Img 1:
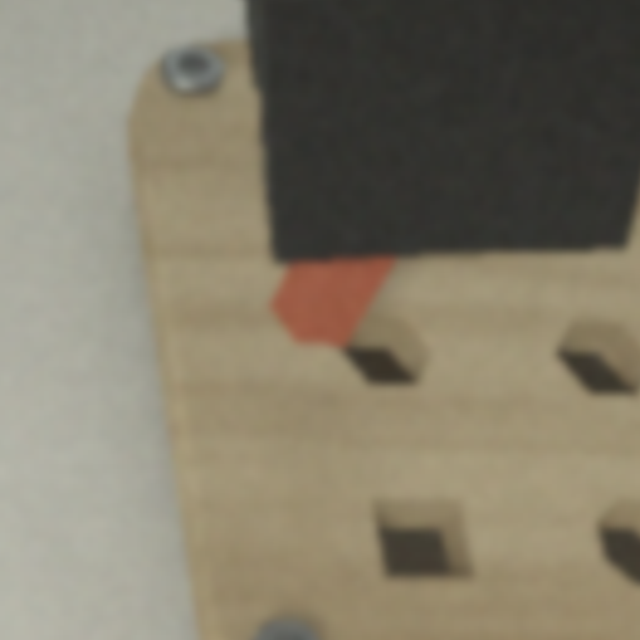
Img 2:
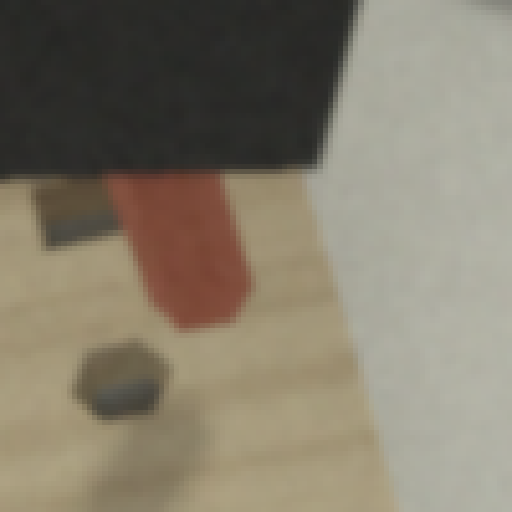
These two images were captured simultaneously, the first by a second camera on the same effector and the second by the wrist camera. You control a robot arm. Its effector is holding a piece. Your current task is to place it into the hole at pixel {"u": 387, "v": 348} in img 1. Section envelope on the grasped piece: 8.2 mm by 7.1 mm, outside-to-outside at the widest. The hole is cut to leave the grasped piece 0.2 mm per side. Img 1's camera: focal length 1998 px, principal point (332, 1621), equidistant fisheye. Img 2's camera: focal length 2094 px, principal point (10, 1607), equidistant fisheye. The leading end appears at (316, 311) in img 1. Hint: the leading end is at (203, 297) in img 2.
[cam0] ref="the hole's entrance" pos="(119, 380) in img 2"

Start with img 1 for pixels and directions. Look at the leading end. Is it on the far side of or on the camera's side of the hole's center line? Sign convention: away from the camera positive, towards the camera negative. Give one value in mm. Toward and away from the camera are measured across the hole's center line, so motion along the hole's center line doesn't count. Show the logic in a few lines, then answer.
Img 1: leading end at (316, 311), hole at (387, 348)
Img 2: leading end at (203, 297), hole at (119, 380)
Let g be the gap along the axis, d the offset away from img 1's camera, and s the offset to the right in img 1
s ≈ -6.8 mm
In img 1 it looks 0.5 mm out along the axis: 0.61 g + 0.8 d + 0.02 s = 0.5
In img 2 it looks 4.6 mm out along the axis: 0.6 g - 0.67 d + 0.44 s = 4.6
Solving: g = 7.3 mm, d = -4.8 mm
Answer: -4.8
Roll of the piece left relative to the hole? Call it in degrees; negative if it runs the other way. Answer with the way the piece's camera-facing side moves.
4
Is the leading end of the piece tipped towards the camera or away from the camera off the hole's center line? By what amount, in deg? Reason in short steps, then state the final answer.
Leading end at (316, 311)
10 mm back along its center line: (350, 250)
If it were straight, that would be at (345, 243)
The difference has a component of 4.1 px towards the camera
At about 9.37 px/mm, that's 4.1 / 9.37 = 0.4 mm
Its top leans asin(0.4 / 10) = 2° that way, so its leading end points away from the camera
Answer: Away, 2°
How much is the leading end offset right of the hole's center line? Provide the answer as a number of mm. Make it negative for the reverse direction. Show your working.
Leading end at (316, 311), hole at (387, 348)
Gap along the axis ≈ 7.3 mm
Pushed straight in, it lands at (296, 356)
Its miss has a component of 79.0 px left
Scale that way ≈ 11.64 px/mm
Offset = 79.0 / 11.64 = 6.8 mm
Answer: -6.8
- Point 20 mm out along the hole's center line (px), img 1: (454, 218)
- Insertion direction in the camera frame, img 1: [-0.23, -0.04, 0.97]
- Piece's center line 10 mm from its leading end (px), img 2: (176, 215)
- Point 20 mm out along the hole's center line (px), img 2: (66, 232)
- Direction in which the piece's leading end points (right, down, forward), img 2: [0.27, 0.09, 0.96]
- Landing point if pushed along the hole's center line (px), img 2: (217, 349)
